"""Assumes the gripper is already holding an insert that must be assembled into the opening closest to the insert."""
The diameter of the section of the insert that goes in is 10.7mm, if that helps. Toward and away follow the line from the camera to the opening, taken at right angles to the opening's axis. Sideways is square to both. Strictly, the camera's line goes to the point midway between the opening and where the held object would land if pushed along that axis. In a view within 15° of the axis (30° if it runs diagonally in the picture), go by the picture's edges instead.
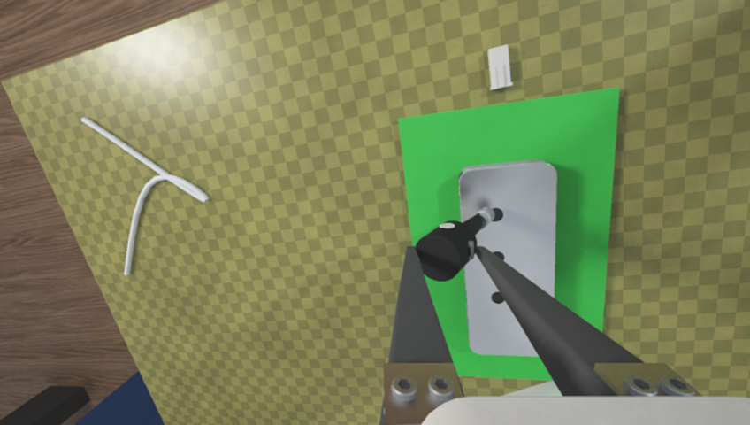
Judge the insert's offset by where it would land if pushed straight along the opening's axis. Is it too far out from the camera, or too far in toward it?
Too far in toward the camera, 6.6 mm.
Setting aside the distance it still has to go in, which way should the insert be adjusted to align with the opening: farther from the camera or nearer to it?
Farther
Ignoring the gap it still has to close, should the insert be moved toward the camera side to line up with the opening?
No
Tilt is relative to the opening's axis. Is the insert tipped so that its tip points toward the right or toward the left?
Its tip points toward the right.
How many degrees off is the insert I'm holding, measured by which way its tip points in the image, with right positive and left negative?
19.7°
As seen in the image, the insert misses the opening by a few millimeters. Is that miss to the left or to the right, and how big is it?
To the left, 5.1 mm
